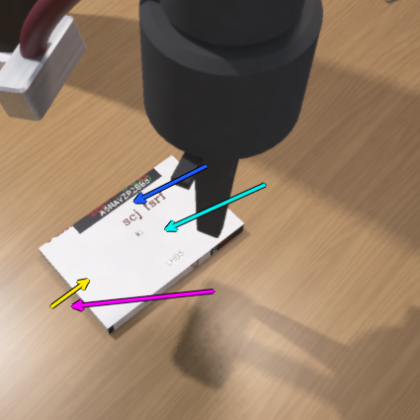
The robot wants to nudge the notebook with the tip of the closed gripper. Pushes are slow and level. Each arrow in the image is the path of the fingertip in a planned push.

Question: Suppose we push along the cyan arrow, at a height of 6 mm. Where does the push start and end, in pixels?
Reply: From (264, 184) to (166, 229)

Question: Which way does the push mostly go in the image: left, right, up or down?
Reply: left

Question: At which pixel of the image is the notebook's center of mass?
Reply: (142, 239)

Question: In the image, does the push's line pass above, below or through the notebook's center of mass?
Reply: Through it

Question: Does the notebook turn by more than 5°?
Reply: No.
